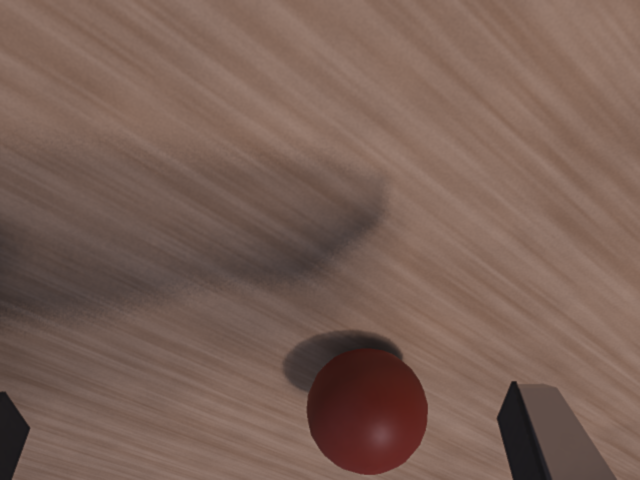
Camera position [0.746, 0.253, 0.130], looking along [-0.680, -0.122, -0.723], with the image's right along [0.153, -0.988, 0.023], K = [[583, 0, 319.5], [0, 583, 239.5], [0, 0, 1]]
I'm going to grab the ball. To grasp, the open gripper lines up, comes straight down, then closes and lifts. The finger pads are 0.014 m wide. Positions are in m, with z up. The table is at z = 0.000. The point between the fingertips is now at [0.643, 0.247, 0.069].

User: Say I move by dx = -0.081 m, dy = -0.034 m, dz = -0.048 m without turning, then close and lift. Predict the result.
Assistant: It's held firmly, and lifts cleanly.

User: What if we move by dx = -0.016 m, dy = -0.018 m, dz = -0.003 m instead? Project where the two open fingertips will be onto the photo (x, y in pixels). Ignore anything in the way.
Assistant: [122, 439] and [548, 430]
